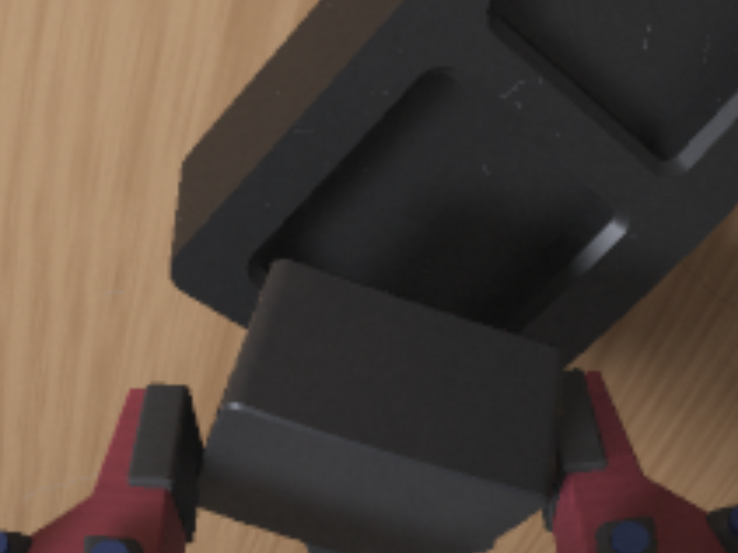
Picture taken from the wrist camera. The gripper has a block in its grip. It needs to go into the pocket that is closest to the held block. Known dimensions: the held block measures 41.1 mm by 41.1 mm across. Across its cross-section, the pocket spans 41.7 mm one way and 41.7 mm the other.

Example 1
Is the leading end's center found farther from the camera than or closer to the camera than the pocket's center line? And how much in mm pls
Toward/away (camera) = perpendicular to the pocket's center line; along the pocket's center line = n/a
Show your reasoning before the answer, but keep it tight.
Leading end at (381, 372), pocket at (445, 248)
Gap along the axis ≈ 13.7 mm
Pushed straight in, it lands at (369, 314)
Its miss has a component of 44.0 px farther from the camera
Scale that way ≈ 4.99 px/mm
Offset = 44.0 / 4.99 = 8.8 mm
Final answer: farther, 8.8 mm
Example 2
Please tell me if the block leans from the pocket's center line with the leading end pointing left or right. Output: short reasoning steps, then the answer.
Leading end at (381, 372)
20 mm back along its center line: (351, 494)
If it were straight, that would be at (402, 474)
The difference has a component of 57.3 px left
At about 7.6 px/mm, that's 57.3 / 7.6 = 7.5 mm
Its rear end leans asin(7.5 / 20) = 22° that way, so its leading end points right
Final answer: right
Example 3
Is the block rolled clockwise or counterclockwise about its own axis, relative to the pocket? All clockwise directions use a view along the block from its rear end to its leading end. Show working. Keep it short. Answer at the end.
Across its leading end, its midline runs from (251, 328) to (506, 410)
Matched to the pocket, that would run from (274, 305) to (474, 428)
So it's rolled about 24° counterclockwise
Final answer: counterclockwise
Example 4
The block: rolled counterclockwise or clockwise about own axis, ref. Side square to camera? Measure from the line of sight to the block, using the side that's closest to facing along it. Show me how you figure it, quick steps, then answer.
Across its leading end, its midline runs from (251, 328) to (506, 410)
Square to the camera, that would run from (249, 341) to (514, 399)
So it's rolled about 11° clockwise
Final answer: clockwise
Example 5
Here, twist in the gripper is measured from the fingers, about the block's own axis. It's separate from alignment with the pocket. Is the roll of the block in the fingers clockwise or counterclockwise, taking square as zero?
clockwise
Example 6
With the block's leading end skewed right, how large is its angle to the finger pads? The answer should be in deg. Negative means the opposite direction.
14
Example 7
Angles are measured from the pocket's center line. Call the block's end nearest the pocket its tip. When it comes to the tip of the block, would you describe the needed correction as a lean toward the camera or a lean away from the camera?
Away
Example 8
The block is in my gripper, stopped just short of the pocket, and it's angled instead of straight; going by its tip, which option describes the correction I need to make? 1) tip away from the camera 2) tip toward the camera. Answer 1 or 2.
1
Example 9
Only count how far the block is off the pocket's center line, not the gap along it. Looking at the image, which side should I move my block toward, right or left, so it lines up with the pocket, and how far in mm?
Right, 14.1 mm
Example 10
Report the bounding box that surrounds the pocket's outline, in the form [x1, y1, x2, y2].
[252, 71, 625, 385]
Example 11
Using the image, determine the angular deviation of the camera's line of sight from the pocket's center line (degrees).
37°
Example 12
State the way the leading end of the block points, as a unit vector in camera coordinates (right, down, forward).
[0.24, -0.62, 0.74]
